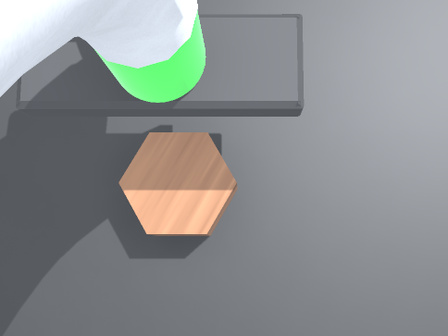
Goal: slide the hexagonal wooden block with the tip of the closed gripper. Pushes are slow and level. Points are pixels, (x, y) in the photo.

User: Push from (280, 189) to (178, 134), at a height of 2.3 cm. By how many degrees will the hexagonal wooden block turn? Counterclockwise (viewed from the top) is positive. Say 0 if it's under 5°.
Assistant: 26
